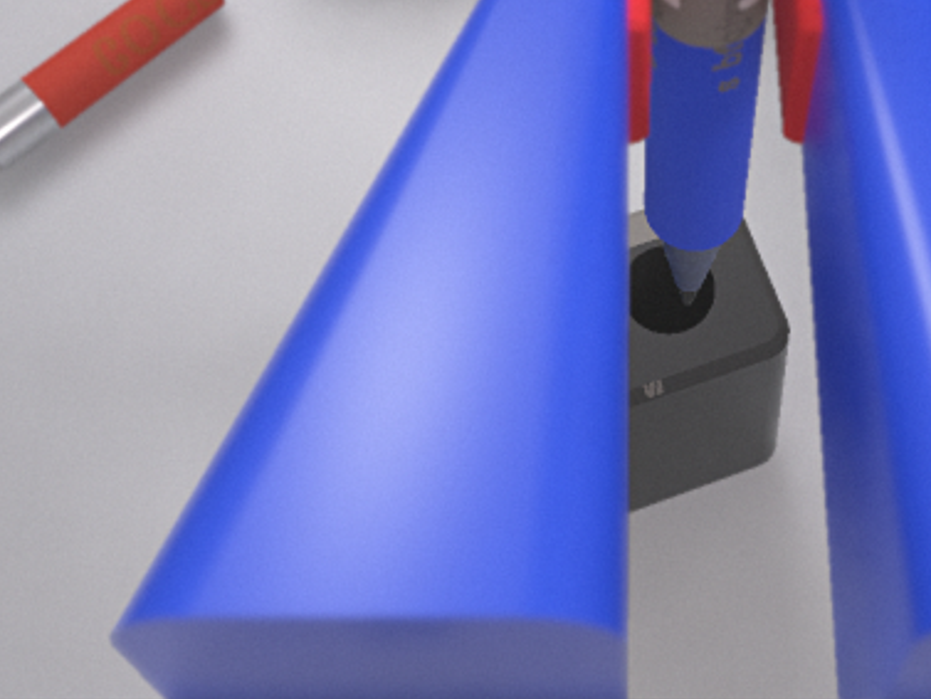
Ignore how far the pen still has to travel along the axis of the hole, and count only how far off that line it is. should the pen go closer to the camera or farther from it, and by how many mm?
farther from the camera, 8.3 mm
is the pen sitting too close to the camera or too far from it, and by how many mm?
too close to the camera, 8.3 mm
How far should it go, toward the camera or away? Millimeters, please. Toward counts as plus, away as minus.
-8.3 mm
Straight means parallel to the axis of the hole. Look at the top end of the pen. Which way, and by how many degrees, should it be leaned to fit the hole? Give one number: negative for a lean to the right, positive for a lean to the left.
+2°
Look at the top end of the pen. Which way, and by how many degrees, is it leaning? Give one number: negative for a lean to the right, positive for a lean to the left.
-2°
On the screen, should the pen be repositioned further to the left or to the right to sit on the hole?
It should be repositioned further to the left.
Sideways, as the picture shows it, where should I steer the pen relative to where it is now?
Further left
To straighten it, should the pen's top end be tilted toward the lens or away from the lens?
Toward the lens, 2 degrees.
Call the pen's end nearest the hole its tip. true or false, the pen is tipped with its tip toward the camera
true
